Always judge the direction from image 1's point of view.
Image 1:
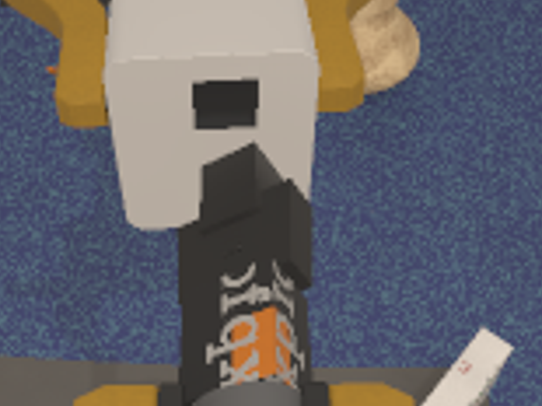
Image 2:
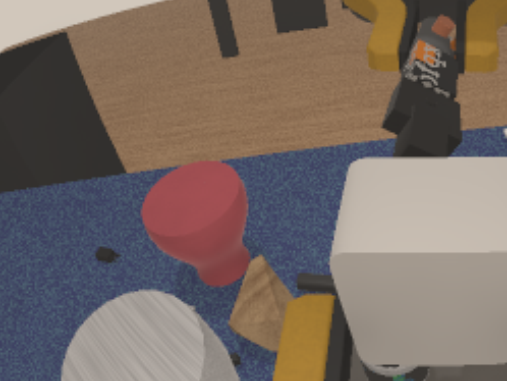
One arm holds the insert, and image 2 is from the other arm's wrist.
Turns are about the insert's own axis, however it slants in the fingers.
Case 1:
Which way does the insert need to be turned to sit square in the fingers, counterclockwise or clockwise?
clockwise
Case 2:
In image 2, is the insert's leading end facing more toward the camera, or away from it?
toward
